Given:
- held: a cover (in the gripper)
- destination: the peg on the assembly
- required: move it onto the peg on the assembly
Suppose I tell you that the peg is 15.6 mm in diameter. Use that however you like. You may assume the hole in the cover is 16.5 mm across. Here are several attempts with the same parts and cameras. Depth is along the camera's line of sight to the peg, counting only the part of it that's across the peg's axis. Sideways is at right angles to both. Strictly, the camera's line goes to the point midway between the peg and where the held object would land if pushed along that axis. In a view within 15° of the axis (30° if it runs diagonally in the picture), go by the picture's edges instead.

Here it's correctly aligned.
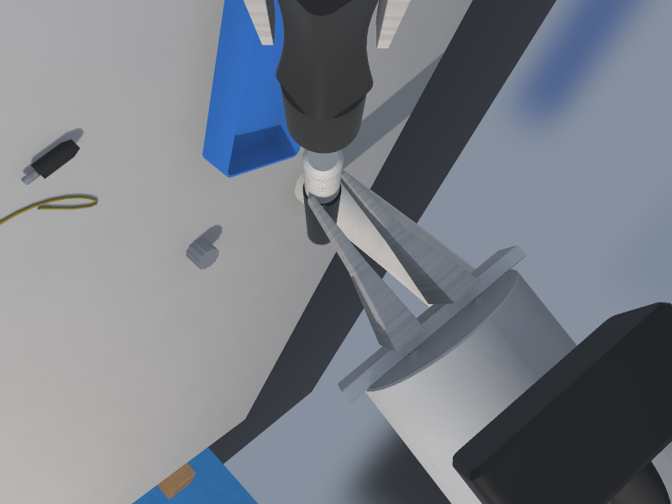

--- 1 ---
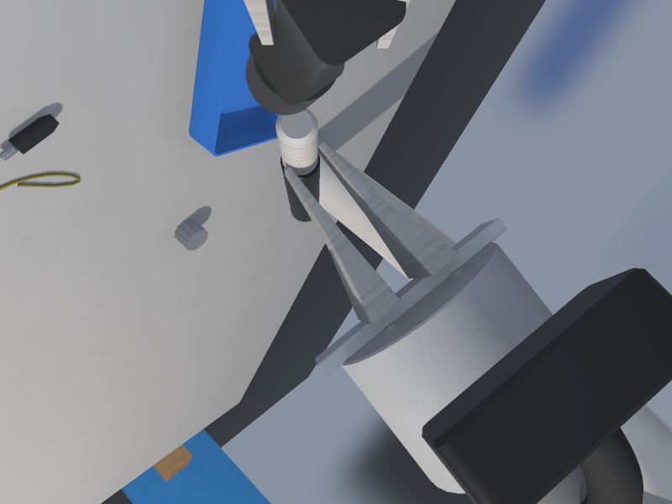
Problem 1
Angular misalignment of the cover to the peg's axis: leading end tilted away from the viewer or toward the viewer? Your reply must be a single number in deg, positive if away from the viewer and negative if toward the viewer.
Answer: 18
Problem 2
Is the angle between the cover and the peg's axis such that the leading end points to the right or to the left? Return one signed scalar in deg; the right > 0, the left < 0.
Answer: -12
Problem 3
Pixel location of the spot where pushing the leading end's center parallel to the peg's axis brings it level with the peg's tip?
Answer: (288, 114)

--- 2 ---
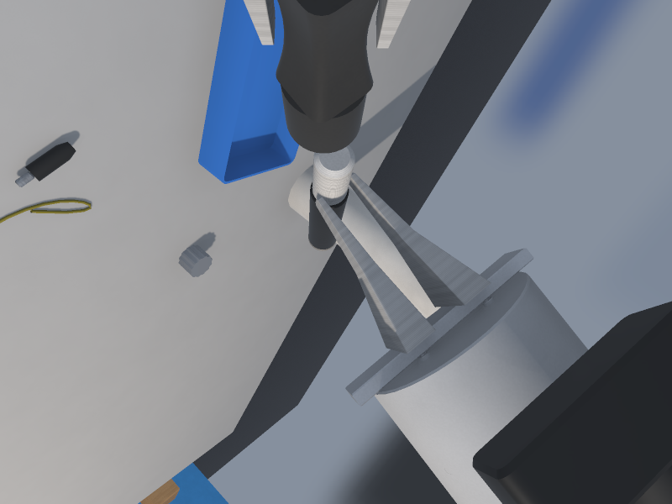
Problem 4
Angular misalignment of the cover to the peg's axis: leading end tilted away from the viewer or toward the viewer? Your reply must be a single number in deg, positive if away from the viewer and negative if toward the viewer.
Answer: 2
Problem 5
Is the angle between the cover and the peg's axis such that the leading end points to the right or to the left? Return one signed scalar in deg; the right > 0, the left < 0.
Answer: 2
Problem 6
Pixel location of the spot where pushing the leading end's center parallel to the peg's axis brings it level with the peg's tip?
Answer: (320, 157)

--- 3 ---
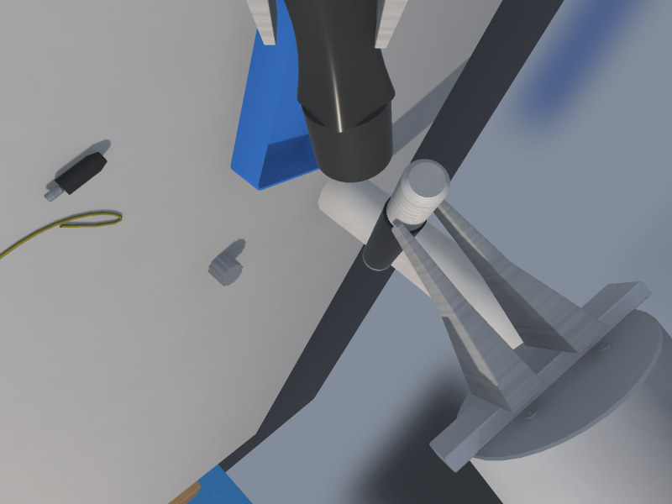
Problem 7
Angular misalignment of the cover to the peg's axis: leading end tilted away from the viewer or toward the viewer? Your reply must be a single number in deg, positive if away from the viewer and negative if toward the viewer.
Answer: -12
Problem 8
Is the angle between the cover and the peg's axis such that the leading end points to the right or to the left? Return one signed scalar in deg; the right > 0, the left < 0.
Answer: 15
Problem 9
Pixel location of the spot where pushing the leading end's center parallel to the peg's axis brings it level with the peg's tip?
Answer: (352, 160)

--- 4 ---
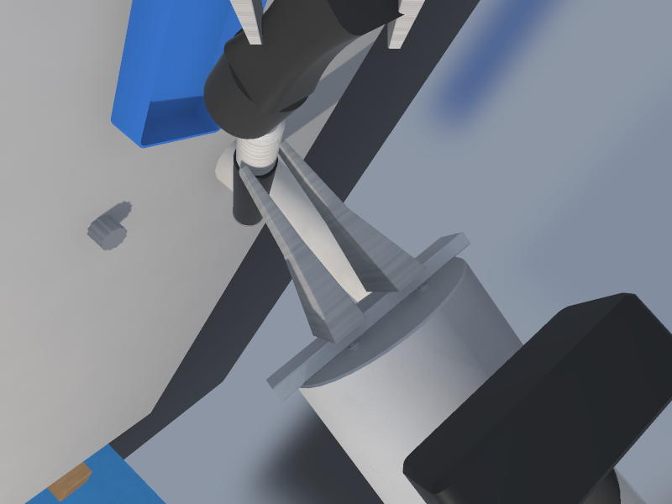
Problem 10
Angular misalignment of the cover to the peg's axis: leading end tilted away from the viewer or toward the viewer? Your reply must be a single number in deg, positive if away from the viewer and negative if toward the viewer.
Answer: 1
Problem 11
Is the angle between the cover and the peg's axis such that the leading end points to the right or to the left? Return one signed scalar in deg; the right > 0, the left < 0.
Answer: -19
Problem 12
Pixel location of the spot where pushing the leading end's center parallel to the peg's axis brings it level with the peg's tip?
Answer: (241, 115)

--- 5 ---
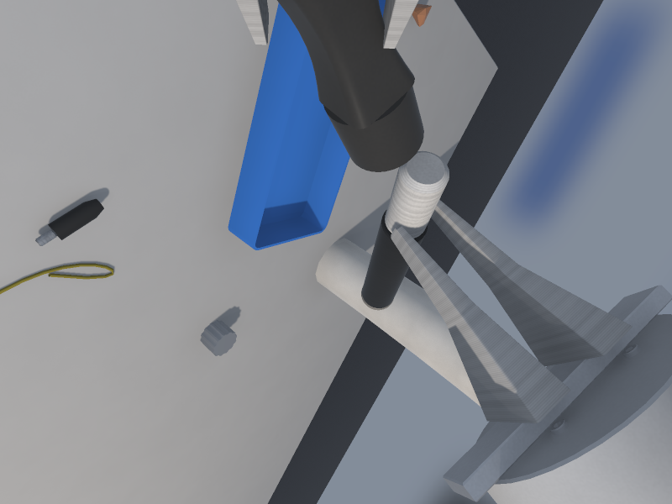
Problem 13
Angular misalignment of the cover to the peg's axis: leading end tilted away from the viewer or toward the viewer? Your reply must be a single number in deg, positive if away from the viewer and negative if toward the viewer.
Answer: 7
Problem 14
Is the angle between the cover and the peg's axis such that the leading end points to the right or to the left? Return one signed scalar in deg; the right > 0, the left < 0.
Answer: 20
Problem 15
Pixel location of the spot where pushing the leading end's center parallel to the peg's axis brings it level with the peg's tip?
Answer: (382, 148)

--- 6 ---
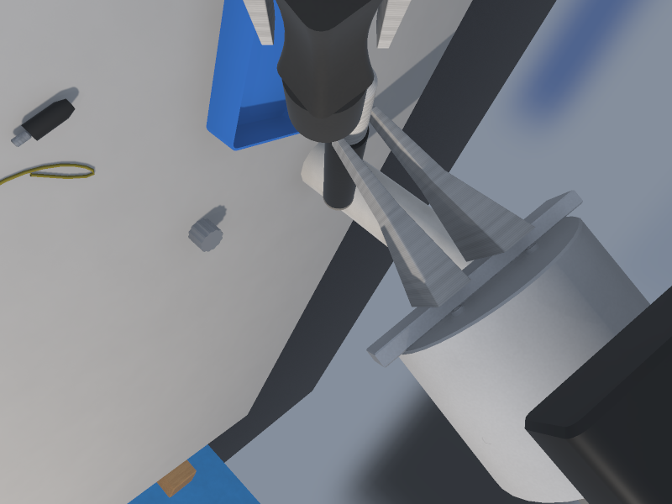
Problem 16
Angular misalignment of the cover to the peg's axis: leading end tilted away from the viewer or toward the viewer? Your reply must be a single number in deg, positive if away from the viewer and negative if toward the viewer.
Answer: 6
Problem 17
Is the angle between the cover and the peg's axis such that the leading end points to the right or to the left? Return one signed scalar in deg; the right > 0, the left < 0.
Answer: 0
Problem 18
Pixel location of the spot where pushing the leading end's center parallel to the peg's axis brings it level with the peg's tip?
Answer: (325, 108)

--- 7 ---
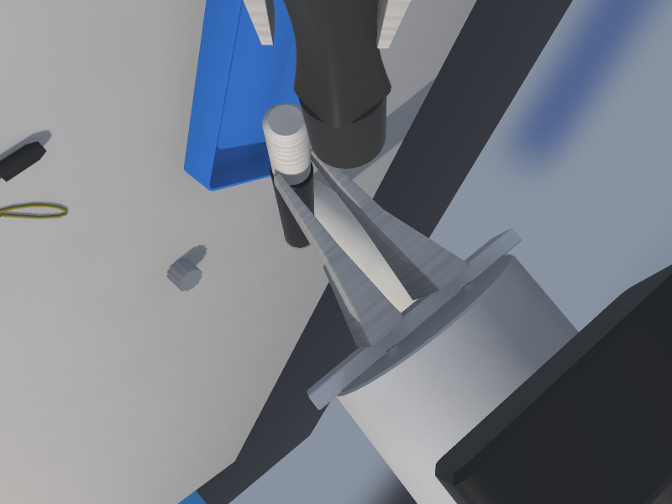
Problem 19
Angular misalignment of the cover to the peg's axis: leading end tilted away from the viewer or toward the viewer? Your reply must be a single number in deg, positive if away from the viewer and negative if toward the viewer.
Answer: -4
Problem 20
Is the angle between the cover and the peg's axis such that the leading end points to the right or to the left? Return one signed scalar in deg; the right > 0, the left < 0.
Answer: 7
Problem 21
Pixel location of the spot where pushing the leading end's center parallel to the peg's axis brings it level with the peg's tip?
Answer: (346, 148)
